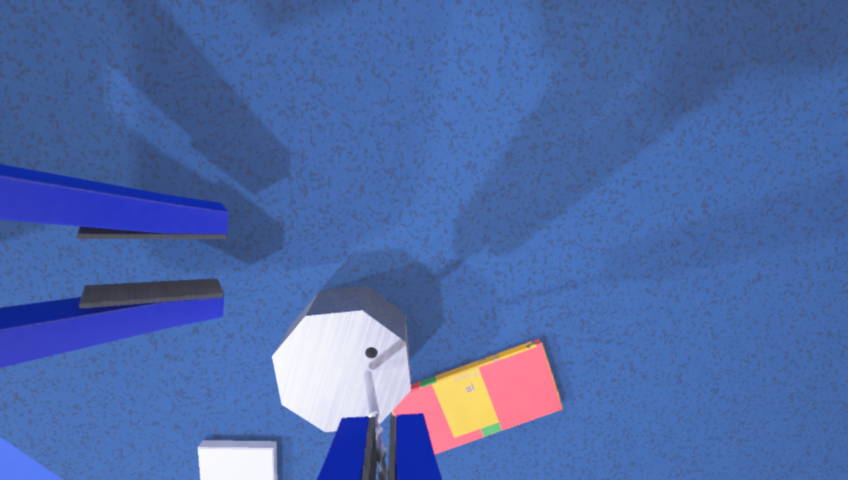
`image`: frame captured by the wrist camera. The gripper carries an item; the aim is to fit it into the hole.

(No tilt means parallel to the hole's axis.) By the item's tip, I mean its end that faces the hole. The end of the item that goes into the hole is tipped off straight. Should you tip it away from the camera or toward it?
toward

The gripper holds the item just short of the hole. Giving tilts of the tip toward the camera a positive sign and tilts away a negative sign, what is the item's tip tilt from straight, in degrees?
-2°

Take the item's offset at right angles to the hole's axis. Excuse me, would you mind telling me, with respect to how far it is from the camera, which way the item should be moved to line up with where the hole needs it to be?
Nearer the camera

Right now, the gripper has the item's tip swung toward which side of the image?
Left

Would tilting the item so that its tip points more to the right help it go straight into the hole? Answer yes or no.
yes
